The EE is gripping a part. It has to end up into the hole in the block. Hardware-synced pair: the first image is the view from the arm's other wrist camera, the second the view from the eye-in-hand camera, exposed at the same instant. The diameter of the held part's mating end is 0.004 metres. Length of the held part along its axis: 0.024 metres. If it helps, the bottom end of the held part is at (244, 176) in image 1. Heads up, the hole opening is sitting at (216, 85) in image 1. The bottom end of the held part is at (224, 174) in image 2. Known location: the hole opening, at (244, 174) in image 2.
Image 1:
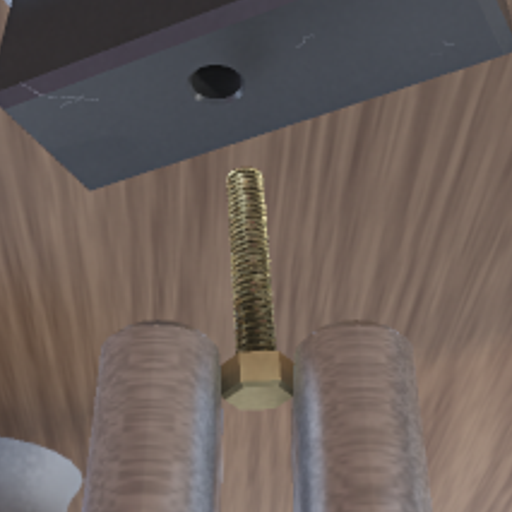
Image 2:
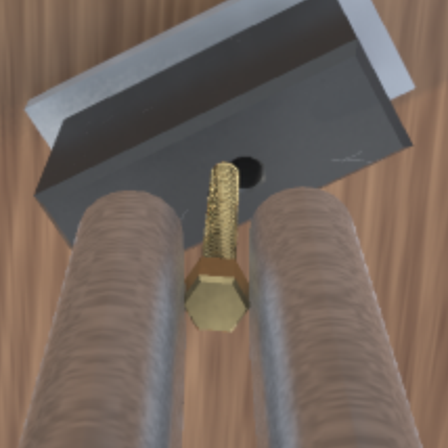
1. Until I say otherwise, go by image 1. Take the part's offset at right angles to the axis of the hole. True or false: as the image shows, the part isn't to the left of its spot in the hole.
True
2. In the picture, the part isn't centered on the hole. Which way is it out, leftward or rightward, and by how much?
Rightward, 3.3 mm
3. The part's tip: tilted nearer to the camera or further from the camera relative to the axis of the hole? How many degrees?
4° nearer
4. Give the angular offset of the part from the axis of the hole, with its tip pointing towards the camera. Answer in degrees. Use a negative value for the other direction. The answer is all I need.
4
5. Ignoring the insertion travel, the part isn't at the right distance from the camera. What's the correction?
Bring it closer to the camera.
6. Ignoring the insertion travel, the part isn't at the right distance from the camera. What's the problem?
It's too far from the camera.
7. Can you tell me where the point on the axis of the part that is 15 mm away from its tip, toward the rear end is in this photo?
(253, 306)
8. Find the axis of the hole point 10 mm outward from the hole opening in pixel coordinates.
(213, 157)
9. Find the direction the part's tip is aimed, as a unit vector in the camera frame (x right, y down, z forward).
[-0.06, -0.76, 0.64]
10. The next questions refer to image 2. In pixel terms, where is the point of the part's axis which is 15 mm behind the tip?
(219, 247)
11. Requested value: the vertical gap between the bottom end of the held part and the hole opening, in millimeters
8.0
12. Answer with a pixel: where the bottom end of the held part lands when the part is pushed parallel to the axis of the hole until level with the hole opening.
(223, 141)
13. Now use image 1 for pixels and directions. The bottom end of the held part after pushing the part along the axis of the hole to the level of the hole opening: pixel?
(245, 119)
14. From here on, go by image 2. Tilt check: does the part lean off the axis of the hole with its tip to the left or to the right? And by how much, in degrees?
3° right
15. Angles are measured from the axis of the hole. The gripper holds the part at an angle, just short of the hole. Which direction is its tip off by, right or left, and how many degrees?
Right, 3 degrees
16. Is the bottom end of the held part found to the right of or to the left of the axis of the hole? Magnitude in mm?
2.8 mm left
